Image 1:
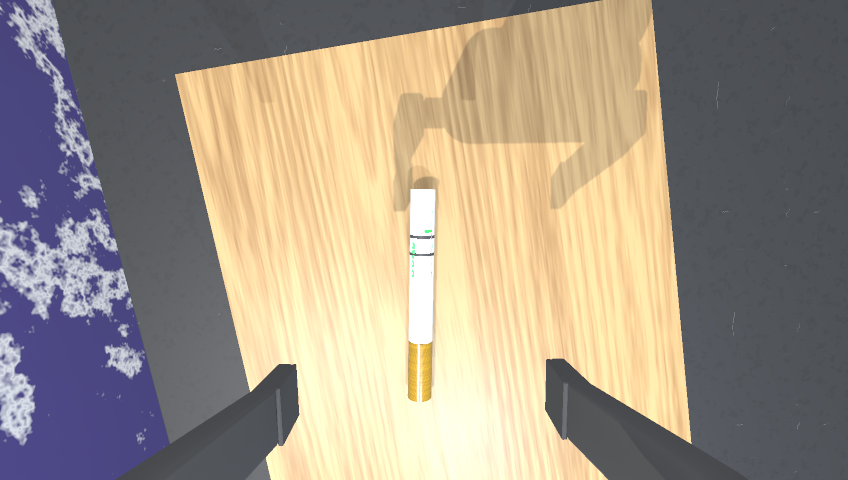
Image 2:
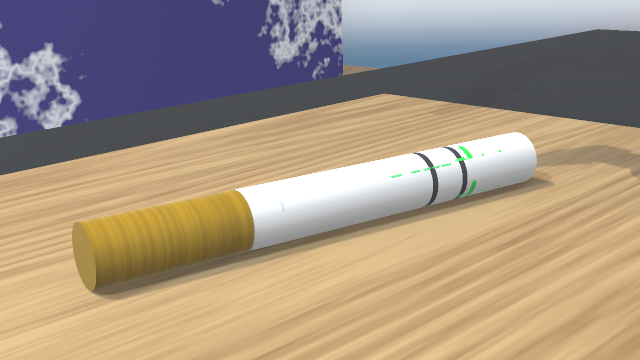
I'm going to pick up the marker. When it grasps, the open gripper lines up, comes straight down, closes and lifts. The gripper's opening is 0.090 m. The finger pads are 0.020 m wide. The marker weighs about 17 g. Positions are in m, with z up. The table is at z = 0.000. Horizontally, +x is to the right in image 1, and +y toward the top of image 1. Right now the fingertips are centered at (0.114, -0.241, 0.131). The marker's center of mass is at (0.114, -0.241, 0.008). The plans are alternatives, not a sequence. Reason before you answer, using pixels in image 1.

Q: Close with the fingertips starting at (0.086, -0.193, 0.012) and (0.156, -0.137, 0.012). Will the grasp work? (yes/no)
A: Open fingertips: (377, 225) and (489, 135)
Their height above the table: 0.012 m
Way in: clear.
The fingers overlap it by 0.004 m from their tips.
They meet a corner or a slope.
That's too steep for friction to hold.
Answer: no

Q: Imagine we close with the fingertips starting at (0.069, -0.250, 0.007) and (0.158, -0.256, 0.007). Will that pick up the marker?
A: Open fingertips: (352, 310) and (487, 317)
Their height above the table: 0.007 m
Way in: clear.
The fingers overlap it by 0.009 m from their tips.
Width at the pads: 0.016 m
Once gripped, the pads press on it head-on.
Weight: about 17 g
Center of mass: (421, 296), 0.013 m horizontally from the middle of where it's gripped
The pads can hold that.
Answer: Yes

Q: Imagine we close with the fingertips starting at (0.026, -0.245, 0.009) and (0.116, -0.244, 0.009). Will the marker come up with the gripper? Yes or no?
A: Open fingertips: (286, 303) and (423, 300)
Their height above the table: 0.009 m
Way in: a finger hits the marker at (423, 289).
Answer: No

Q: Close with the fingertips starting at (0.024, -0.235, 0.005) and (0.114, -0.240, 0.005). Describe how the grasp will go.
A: Open fingertips: (286, 286) and (421, 294)
Their height above the table: 0.005 m
Way in: a finger hits the marker at (421, 312).
Answer: A finger hits the marker on the way in.

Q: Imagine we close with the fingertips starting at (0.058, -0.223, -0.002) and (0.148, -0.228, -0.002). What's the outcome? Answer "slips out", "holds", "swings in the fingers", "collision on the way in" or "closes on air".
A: Open fingertips: (338, 266) and (470, 273)
Their height above the table: -0.002 m
Way in: a finger hits the table at (470, 288).
Answer: collision on the way in

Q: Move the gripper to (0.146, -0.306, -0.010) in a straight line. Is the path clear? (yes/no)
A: Path of the gripper's tip: (422, 386) to (464, 377)
Height above the table: 0.131 m to -0.010 m
After 0.148 m, a finger hits the table at (528, 364).
Answer: no
